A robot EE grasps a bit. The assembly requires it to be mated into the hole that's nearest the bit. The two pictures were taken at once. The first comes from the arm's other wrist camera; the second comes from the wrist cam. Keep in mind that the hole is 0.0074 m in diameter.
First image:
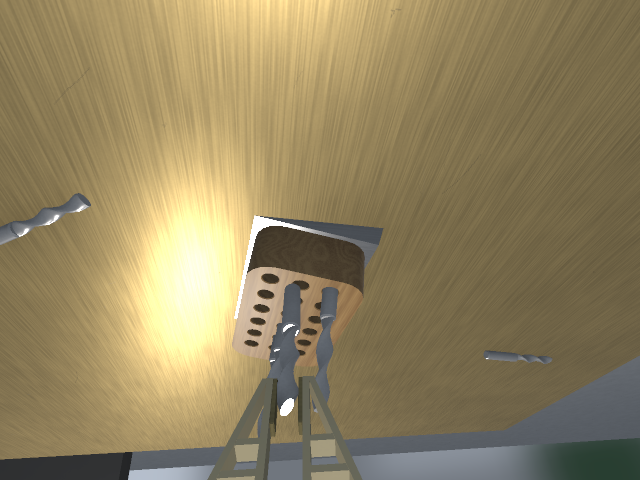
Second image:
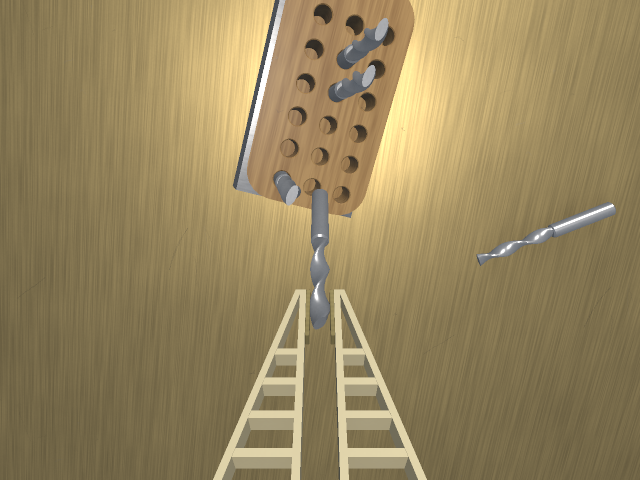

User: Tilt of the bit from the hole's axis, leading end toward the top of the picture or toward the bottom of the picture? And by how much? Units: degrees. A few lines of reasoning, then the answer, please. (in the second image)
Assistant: Leading end at [319, 194]
50 mm back along its center line: [319, 280]
If it were straight, that would be at [343, 214]
The difference has a component of 69.6 px toward the bottom of the picture
At about 2.95 px/mm, that's 69.6 / 2.95 = 23.6 mm
Its tail end leans asin(23.6 / 50) = 28° that way, so its leading end points toward the top of the picture
Answer: 28° up

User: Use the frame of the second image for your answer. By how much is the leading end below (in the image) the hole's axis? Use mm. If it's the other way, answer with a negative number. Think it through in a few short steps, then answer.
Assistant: Leading end at [319, 194], hole at [312, 187]
Gap along the axis ≈ 4.1 mm
Pushed straight in, it lands at [318, 193]
Its miss has a component of 5.8 px toward the bottom of the picture
Scale that way ≈ 2.29 px/mm
Offset = 5.8 / 2.29 = 2.5 mm
Answer: 2.5

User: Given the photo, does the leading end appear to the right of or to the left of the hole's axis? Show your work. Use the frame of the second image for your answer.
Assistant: Leading end at [319, 194], hole at [312, 187]
Gap along the axis ≈ 4.1 mm
Pushed straight in, it lands at [318, 193]
Its miss has a component of 6.3 px right
Scale that way ≈ 2.27 px/mm
Offset = 6.3 / 2.27 = 2.8 mm
Answer: right
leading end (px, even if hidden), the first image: [292, 289]
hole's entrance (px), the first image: [300, 285]
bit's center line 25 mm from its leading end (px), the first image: [291, 322]
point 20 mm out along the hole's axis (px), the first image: [294, 326]
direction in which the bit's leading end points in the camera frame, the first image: [-0.04, -0.38, 0.93]
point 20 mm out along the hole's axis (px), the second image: [318, 193]
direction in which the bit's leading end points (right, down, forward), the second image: [0.00, -0.66, 0.75]
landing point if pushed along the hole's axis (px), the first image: [293, 281]

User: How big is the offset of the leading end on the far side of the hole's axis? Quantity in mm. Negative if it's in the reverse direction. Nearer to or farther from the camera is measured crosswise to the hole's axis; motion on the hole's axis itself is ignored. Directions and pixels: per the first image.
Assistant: -2.1

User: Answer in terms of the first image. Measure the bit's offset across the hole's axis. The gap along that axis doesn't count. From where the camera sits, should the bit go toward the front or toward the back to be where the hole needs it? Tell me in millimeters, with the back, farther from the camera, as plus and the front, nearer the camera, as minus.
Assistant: +2.1 mm
